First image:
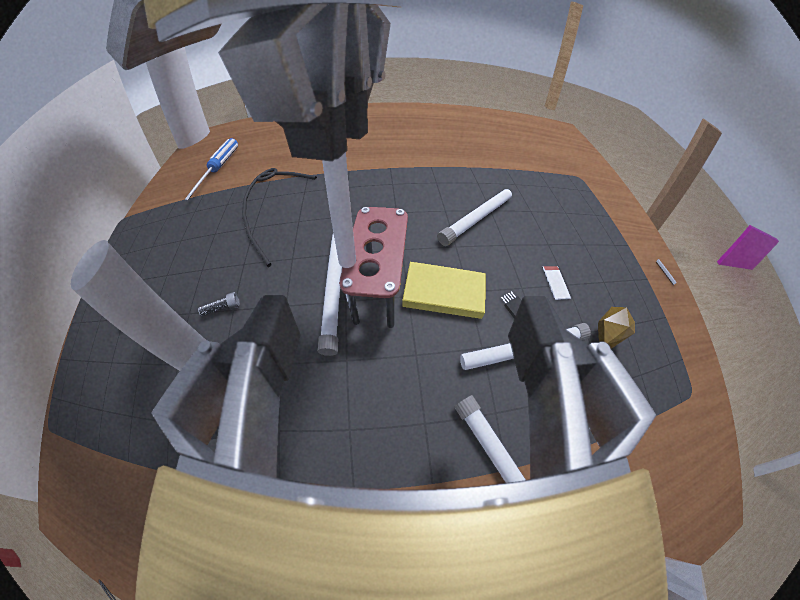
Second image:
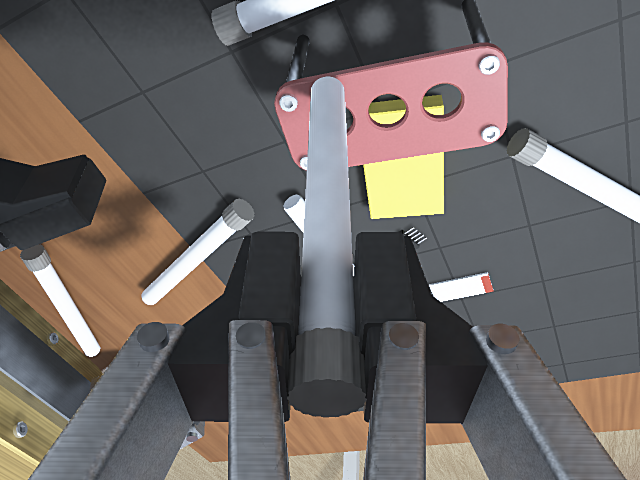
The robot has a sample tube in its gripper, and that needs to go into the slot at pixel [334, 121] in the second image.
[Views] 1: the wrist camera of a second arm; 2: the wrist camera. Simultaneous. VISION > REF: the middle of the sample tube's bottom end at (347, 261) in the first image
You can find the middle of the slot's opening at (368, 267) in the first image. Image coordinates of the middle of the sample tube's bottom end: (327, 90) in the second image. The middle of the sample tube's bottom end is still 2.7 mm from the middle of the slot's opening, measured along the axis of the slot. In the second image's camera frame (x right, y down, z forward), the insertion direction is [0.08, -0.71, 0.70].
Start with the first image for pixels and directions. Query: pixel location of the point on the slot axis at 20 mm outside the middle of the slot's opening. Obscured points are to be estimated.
(366, 244)

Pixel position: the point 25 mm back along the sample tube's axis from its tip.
(343, 230)

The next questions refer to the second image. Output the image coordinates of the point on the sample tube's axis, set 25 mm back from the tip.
(327, 135)

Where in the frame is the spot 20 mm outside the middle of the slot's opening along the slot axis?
(331, 157)

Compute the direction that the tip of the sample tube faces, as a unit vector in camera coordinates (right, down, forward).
[0.01, -0.70, 0.71]

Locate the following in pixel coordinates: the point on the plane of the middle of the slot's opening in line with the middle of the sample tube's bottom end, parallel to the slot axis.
(328, 86)

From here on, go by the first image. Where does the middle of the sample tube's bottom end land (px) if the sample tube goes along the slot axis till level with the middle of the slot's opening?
(348, 264)

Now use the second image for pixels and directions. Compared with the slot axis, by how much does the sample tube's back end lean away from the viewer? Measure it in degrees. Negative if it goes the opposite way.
-1

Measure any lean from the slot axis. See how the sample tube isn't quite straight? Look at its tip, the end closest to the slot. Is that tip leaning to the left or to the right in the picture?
Left

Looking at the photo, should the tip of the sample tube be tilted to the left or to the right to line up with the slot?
To the right.

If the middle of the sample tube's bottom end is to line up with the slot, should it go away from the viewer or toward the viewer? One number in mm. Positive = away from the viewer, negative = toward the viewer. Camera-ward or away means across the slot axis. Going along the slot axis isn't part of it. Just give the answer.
+12

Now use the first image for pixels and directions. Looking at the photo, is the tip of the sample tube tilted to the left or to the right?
To the left.

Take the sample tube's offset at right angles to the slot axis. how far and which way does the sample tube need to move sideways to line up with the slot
12 mm right
